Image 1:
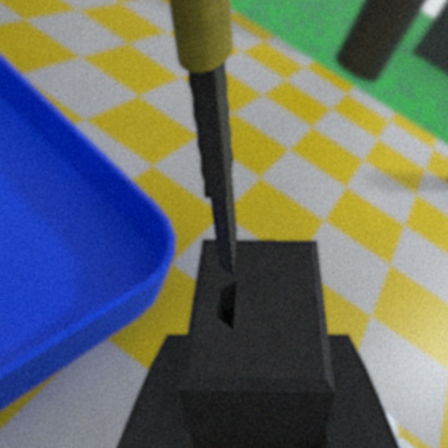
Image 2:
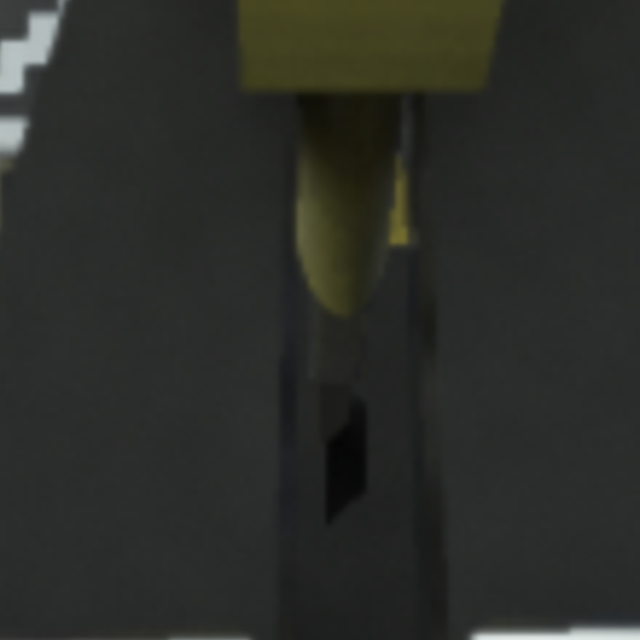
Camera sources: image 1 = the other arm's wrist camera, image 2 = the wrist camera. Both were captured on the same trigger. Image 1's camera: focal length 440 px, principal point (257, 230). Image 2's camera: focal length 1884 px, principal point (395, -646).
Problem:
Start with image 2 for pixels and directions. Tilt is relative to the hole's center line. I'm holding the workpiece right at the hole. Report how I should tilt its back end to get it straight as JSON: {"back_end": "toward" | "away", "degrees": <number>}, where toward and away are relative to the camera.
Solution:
{"back_end": "away", "degrees": 3}
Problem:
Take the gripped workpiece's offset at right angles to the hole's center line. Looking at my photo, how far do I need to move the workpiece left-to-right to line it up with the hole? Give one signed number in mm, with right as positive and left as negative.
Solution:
+0.6 mm
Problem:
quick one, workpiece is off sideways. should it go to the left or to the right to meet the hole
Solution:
to the right
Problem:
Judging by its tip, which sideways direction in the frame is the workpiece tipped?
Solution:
Left
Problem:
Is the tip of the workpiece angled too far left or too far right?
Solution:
Too far left
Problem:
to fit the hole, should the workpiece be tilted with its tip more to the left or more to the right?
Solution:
right
